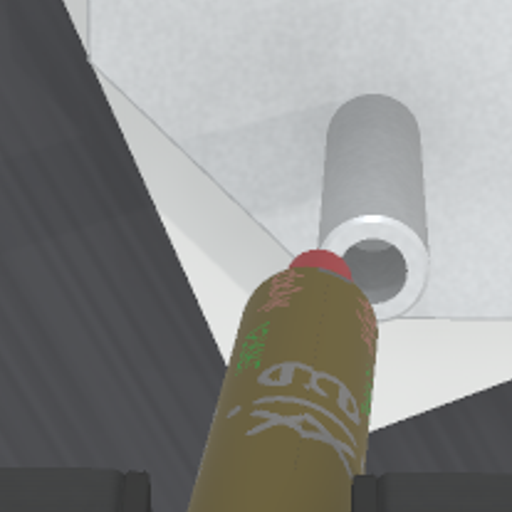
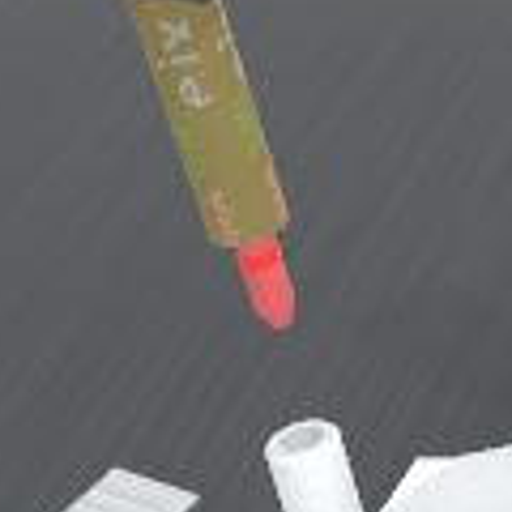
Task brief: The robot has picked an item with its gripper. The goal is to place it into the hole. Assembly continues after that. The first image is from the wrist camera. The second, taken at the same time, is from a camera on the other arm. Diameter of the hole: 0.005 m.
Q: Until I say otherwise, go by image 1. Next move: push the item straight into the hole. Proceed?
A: Not yet. Tilt the item's rear end 2 deg right, pivoting on its tip. Move the item 3.6 mm right and 4.3 mm to the far side. Then guide it straight in.
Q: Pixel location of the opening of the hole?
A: (373, 271)
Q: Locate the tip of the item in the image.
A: (321, 268)
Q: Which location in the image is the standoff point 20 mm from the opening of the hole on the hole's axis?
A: (372, 386)
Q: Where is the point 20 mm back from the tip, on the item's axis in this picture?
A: (297, 393)
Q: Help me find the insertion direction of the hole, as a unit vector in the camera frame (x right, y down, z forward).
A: [0.03, -0.20, 0.98]
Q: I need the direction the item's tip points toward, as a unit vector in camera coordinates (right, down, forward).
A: [0.07, -0.20, 0.98]
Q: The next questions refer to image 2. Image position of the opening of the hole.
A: (301, 439)
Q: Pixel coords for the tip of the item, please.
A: (281, 323)
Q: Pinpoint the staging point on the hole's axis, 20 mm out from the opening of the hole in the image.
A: (248, 270)
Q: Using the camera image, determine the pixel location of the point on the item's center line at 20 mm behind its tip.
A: (222, 144)
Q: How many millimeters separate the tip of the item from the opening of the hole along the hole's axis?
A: 10.9 mm
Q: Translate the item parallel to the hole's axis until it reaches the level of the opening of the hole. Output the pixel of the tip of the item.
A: (309, 412)
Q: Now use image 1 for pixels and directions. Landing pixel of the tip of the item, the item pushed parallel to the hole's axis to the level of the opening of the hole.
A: (325, 213)
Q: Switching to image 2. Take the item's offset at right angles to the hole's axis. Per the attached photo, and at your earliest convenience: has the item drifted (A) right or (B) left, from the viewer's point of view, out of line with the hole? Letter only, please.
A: A
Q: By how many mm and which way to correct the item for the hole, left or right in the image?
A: 1.7 mm left
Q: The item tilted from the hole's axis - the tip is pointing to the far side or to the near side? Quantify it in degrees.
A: 2 deg to the near side
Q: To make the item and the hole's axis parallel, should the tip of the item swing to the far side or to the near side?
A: far side
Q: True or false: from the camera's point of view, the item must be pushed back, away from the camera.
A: False
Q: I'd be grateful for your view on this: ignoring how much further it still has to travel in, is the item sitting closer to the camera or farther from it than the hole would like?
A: farther
